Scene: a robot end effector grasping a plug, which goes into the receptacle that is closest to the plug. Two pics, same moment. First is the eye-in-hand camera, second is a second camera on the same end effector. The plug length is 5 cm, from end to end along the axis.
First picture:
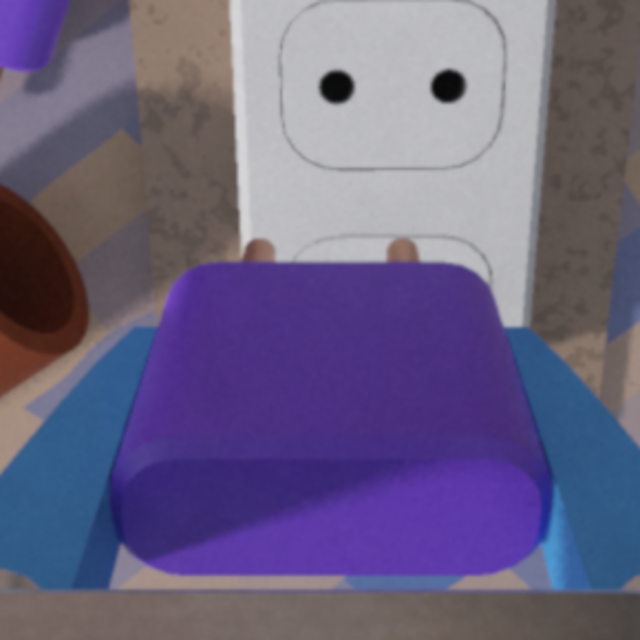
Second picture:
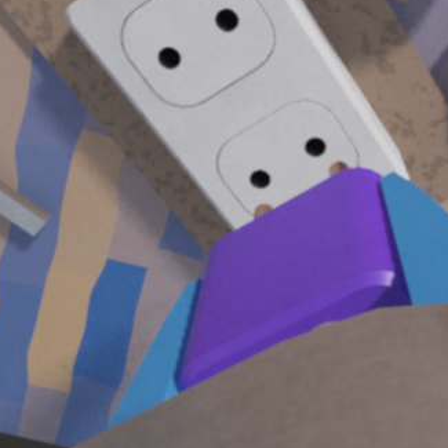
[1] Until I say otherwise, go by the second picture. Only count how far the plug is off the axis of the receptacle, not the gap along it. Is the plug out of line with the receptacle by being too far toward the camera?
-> Yes

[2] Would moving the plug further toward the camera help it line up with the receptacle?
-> No

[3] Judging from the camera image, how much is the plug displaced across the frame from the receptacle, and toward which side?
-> 3.5 mm toward the right

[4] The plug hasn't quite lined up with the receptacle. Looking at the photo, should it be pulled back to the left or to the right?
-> It should be pulled back to the left.
